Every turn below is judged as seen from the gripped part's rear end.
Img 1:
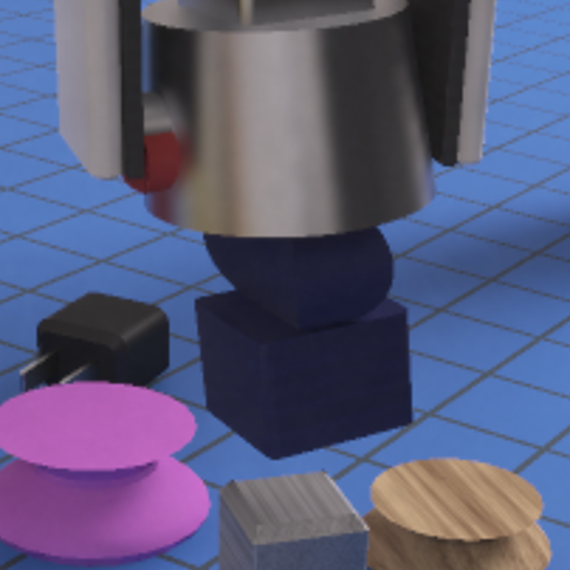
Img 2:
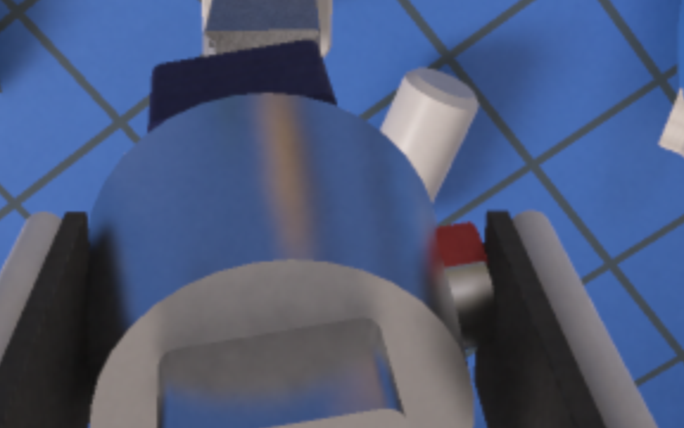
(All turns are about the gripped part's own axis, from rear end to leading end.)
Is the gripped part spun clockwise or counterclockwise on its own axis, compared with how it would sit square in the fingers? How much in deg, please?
counterclockwise, 8°

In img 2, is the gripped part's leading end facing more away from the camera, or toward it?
away

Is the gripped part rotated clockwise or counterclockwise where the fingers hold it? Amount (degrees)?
counterclockwise, 8°
